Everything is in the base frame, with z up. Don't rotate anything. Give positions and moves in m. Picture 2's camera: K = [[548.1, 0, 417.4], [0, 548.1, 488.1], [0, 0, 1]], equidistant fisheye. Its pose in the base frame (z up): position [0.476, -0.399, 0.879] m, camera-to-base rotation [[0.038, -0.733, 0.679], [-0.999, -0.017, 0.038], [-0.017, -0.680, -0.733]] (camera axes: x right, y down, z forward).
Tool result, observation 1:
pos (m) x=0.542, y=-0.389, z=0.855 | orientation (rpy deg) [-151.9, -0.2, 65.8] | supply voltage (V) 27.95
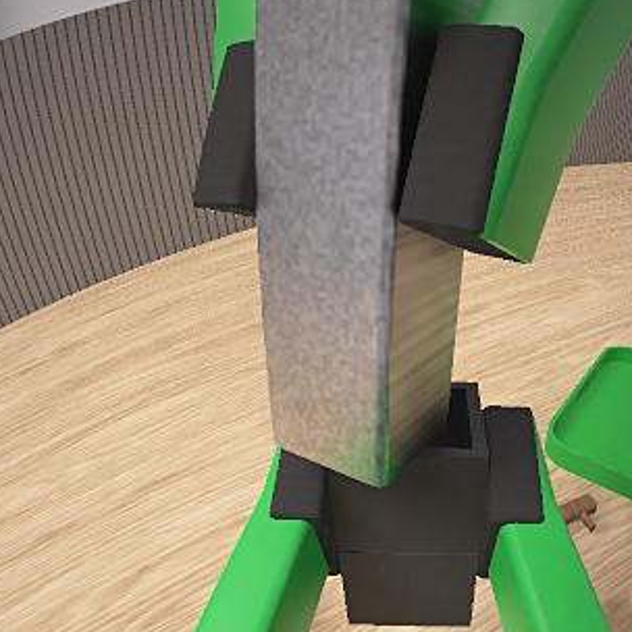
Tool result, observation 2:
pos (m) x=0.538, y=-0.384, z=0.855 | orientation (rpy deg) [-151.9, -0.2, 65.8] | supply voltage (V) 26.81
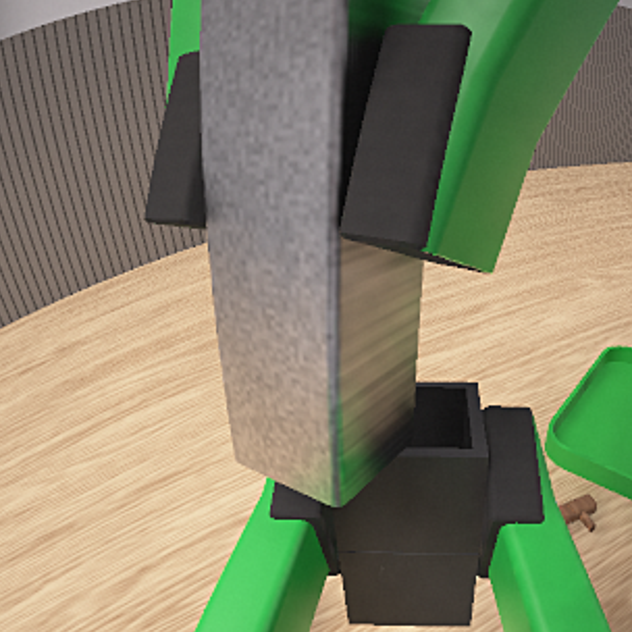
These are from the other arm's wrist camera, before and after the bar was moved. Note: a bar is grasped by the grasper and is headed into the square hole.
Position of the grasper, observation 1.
x=0.542, y=-0.389, z=0.855
